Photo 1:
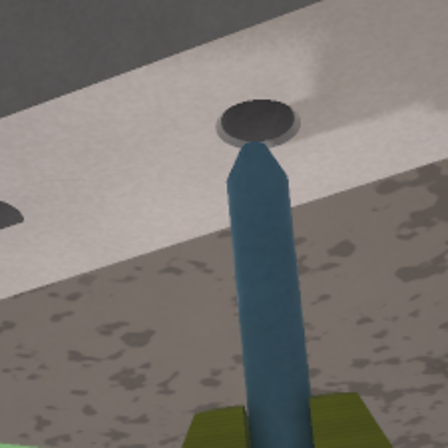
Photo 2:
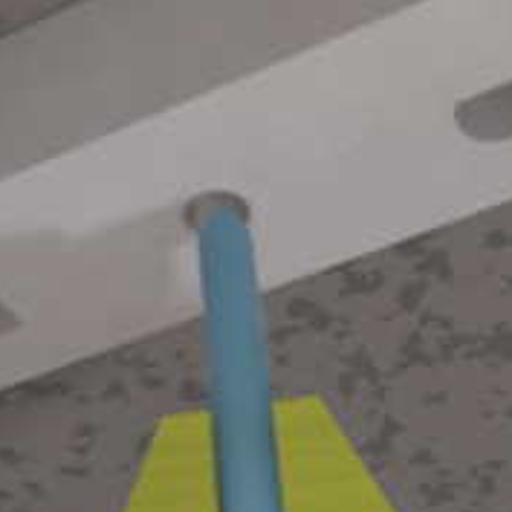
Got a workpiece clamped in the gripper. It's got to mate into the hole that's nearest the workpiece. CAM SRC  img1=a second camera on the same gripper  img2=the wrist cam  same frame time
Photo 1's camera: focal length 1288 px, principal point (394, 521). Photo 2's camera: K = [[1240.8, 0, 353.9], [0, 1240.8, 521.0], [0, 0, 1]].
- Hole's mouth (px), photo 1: (258, 125)
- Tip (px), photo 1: (254, 148)
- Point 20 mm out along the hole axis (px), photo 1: (280, 311)
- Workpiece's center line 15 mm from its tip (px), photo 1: (267, 287)
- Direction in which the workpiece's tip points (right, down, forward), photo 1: [-0.12, -0.96, 0.27]
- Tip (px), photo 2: (222, 216)
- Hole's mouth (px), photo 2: (216, 218)
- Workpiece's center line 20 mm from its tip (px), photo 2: (238, 361)
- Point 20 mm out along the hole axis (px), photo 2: (229, 361)
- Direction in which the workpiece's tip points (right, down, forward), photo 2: [-0.13, -0.85, 0.51]
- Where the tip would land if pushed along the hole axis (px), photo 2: (221, 206)
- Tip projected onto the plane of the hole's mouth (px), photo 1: (252, 135)

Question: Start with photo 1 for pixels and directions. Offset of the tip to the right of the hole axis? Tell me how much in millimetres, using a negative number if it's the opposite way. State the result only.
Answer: -1

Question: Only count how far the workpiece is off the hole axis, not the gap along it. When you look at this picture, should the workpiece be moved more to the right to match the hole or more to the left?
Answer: right

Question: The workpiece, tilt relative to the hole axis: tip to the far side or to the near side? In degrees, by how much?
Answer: 1° to the near side

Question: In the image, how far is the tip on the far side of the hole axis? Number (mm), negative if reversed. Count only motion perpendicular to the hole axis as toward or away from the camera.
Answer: +2

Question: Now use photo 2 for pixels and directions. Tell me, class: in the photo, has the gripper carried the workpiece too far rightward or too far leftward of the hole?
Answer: It has carried it too far rightward.

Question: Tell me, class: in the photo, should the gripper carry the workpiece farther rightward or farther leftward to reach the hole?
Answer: It should carry it farther leftward.
